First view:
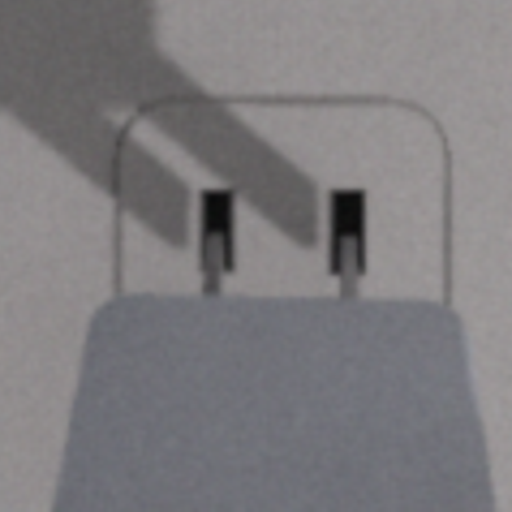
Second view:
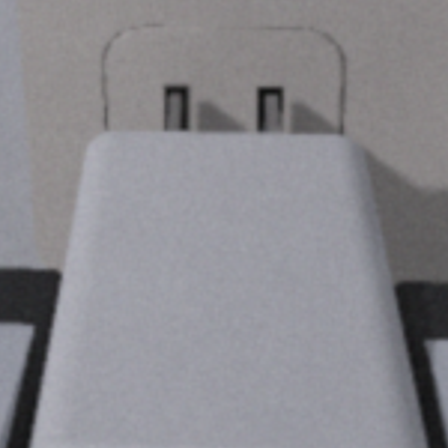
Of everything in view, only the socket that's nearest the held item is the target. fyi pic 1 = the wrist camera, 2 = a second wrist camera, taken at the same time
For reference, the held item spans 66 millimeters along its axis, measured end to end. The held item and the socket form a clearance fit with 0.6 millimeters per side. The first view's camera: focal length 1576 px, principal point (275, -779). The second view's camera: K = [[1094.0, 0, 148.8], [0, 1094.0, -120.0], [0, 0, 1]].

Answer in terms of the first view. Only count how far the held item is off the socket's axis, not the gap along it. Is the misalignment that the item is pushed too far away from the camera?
Yes
